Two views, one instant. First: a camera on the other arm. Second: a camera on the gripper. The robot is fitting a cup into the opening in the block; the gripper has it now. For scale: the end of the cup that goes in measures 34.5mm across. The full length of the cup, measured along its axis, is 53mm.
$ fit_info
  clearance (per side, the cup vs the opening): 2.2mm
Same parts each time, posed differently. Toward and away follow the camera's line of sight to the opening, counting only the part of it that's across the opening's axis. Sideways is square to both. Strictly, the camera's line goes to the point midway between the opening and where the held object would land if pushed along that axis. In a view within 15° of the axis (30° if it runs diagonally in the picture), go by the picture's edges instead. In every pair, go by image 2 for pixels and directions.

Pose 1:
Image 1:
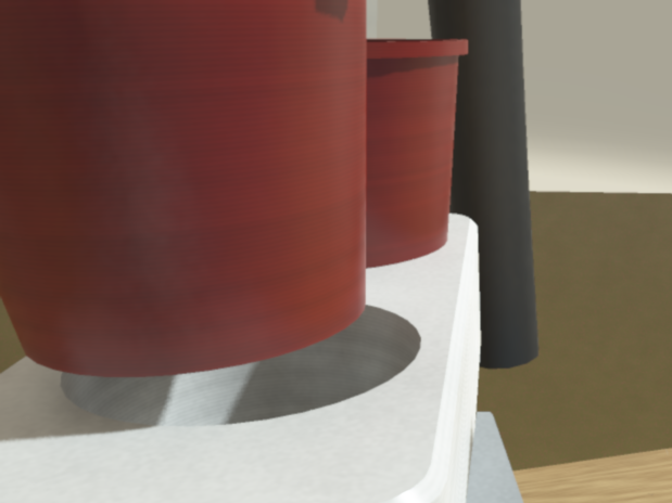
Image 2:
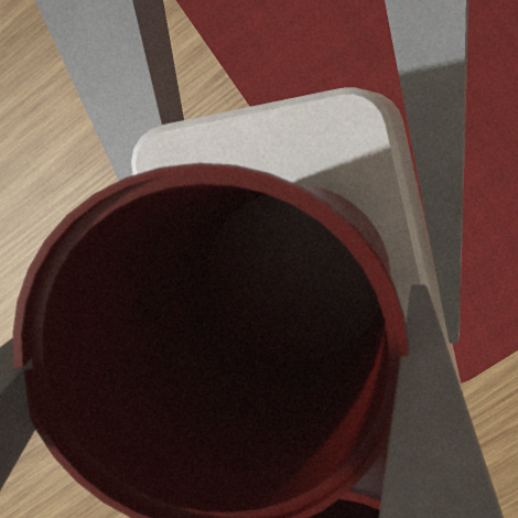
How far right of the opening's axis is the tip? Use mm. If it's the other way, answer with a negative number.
2.7
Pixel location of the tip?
(298, 276)

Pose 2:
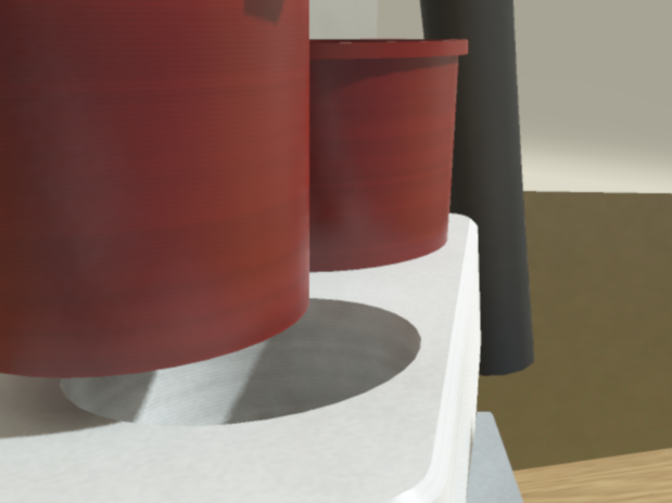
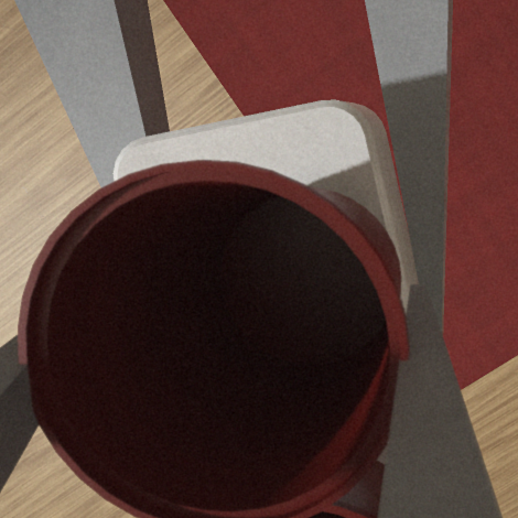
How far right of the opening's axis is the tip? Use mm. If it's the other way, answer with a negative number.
8.8
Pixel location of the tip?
(309, 279)

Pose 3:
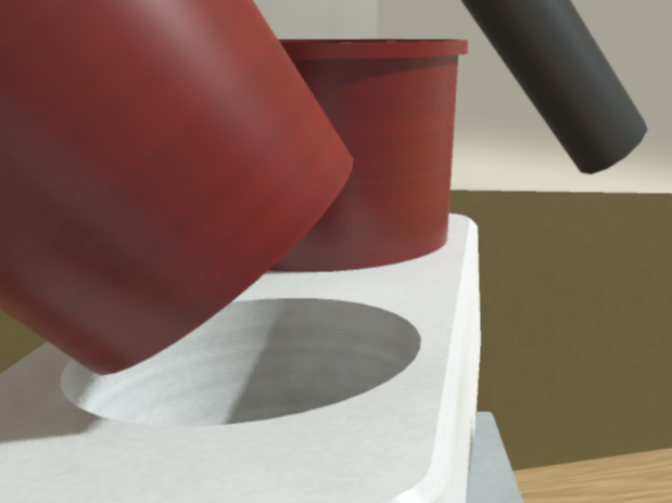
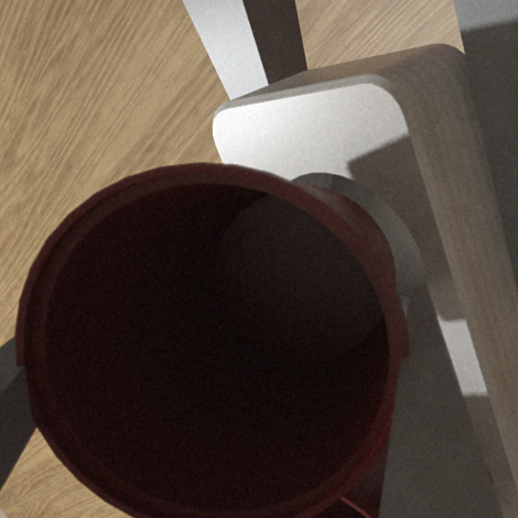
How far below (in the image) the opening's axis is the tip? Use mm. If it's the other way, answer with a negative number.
-2.6
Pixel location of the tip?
(303, 276)

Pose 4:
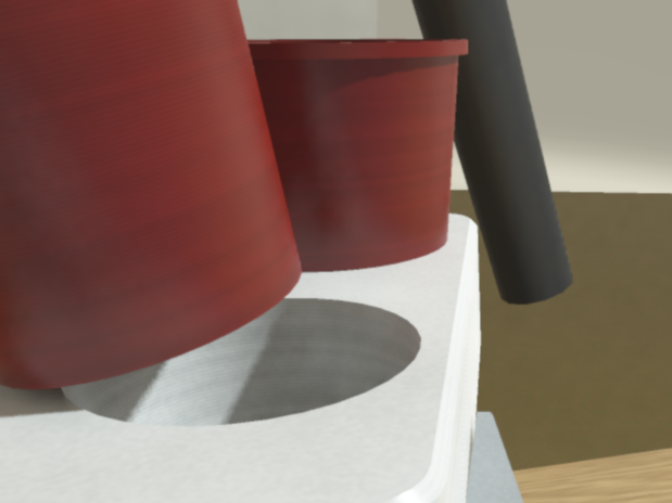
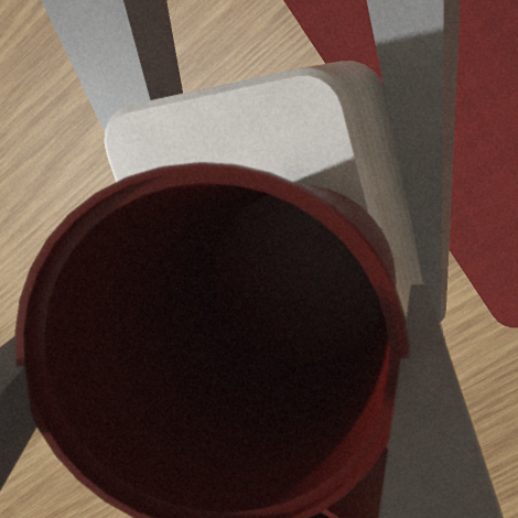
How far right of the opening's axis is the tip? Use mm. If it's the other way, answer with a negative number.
11.0
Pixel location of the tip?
(303, 276)
